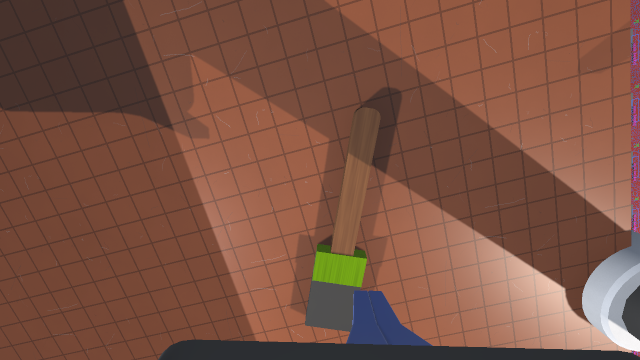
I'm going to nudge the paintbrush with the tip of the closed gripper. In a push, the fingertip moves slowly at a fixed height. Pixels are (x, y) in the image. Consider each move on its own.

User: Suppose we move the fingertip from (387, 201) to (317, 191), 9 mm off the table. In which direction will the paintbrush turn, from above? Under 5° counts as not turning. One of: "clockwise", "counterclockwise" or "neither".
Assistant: counterclockwise

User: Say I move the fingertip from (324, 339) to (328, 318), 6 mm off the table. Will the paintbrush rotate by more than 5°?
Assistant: No

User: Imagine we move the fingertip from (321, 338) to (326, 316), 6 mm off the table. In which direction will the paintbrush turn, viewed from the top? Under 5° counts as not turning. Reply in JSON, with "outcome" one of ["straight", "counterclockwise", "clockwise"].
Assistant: {"outcome": "straight"}
